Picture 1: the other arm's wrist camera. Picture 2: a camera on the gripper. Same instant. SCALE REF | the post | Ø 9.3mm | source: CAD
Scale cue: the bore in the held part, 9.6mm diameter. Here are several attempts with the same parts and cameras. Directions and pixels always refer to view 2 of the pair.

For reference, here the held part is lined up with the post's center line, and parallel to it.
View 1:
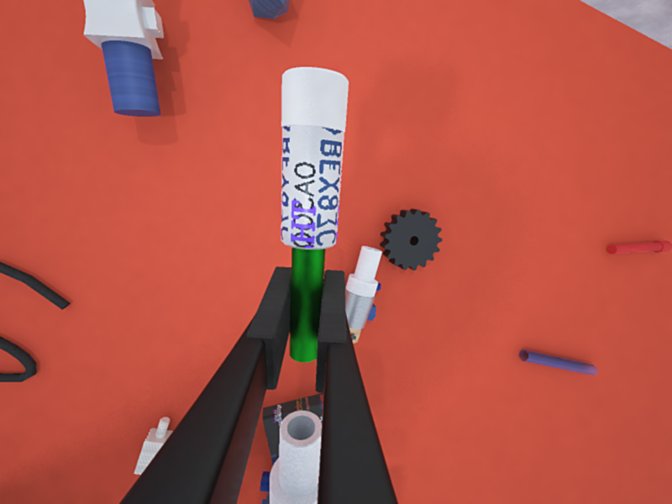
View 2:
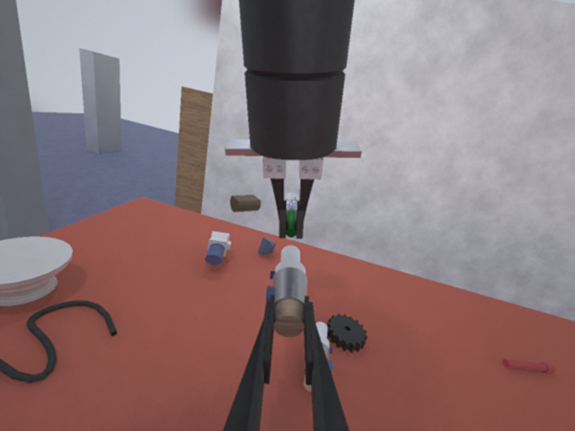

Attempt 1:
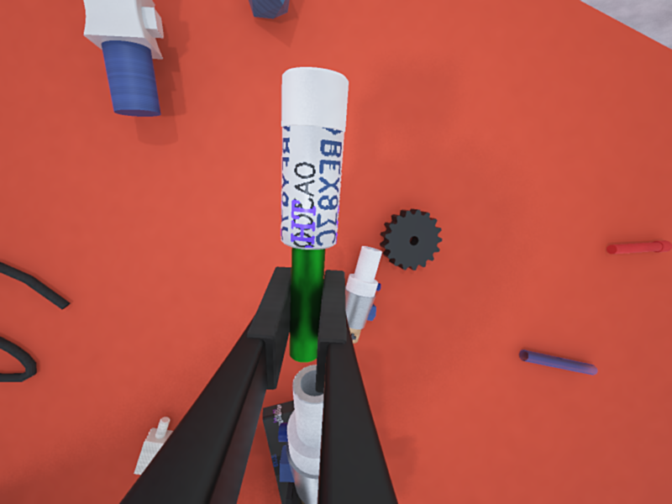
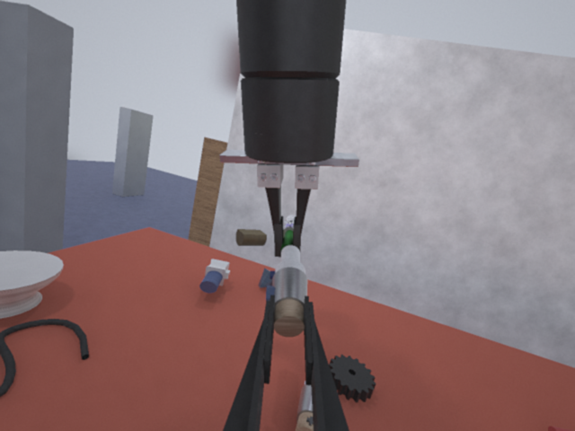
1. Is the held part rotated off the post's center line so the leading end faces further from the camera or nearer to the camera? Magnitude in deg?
10° nearer
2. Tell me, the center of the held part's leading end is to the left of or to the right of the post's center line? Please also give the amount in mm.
3.7 mm right
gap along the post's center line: 9.4 mm

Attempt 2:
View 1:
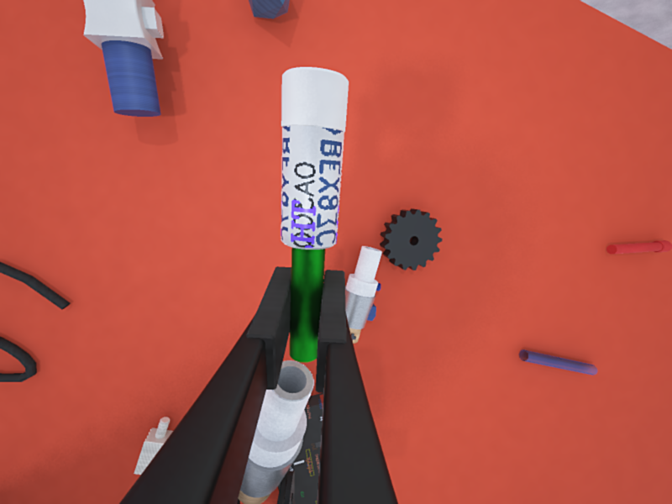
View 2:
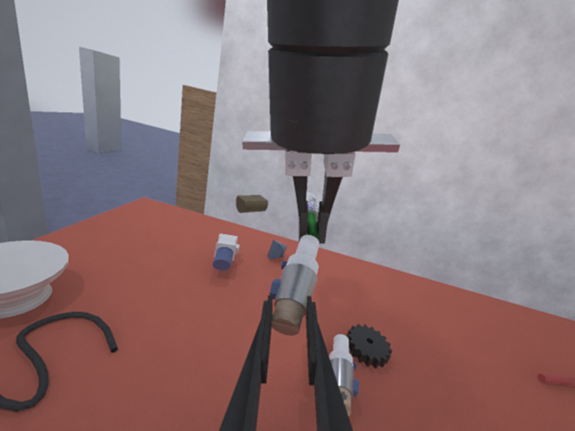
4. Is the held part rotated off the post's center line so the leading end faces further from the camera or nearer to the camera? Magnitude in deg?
10° nearer
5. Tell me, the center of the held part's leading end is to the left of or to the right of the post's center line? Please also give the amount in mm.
3.2 mm left
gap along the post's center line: 8.8 mm

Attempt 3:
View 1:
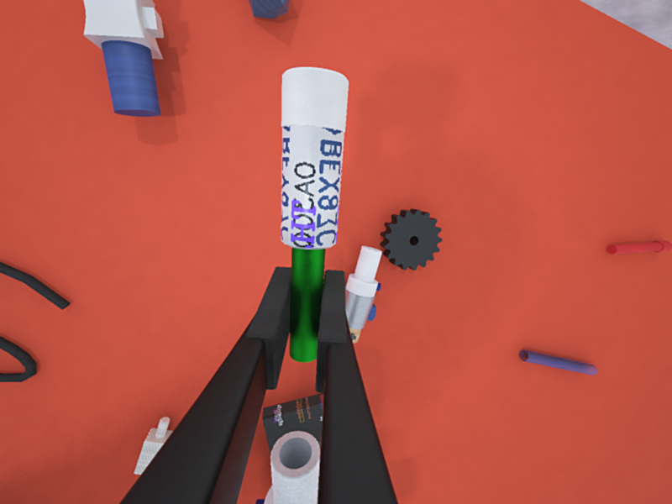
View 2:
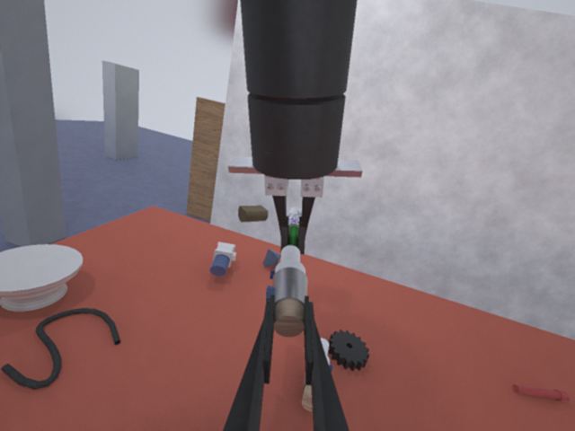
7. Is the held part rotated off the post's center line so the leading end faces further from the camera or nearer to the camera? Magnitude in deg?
1° nearer
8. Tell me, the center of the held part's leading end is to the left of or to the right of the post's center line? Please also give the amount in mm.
1.1 mm left
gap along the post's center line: 25.2 mm
